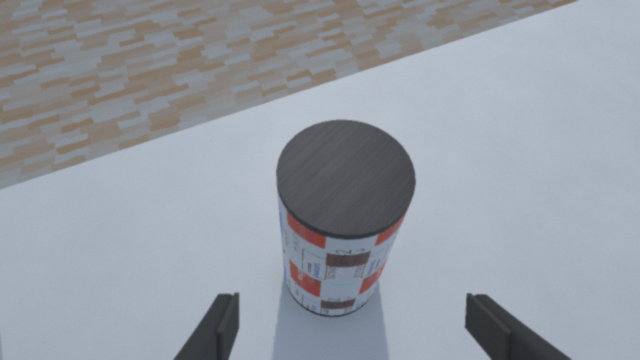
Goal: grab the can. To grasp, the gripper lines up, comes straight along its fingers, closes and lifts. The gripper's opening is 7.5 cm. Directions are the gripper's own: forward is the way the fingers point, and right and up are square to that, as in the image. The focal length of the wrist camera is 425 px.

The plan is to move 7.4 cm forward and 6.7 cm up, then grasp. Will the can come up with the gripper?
No.

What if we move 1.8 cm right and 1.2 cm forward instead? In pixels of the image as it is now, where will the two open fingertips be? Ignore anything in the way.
(296, 296) and (503, 297)

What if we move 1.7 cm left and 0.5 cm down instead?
(188, 323) and (415, 323)

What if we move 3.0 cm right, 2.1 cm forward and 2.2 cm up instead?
(329, 231) and (526, 233)

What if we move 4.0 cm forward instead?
(254, 271) and (430, 272)

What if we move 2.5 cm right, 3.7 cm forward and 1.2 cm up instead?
(315, 246) and (492, 247)

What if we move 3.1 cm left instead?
(144, 309) and (373, 309)

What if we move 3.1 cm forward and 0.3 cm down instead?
(251, 285) and (436, 286)
